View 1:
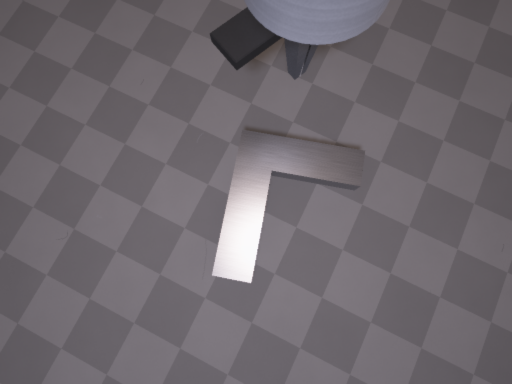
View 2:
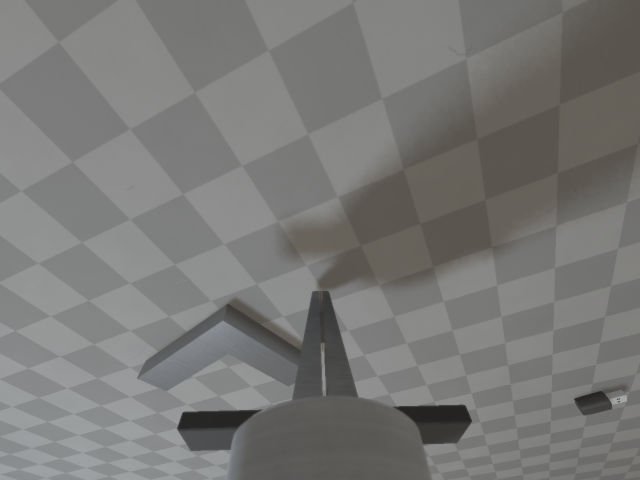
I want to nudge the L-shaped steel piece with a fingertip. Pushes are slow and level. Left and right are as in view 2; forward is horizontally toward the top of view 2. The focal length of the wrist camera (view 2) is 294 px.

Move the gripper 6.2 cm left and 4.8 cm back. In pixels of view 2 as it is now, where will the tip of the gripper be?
[219, 352]

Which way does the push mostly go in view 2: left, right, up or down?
left

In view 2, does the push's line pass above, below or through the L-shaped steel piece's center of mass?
Through it

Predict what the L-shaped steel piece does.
It slides along with almost no turn.

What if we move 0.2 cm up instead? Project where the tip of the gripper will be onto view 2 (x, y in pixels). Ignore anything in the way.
[320, 296]
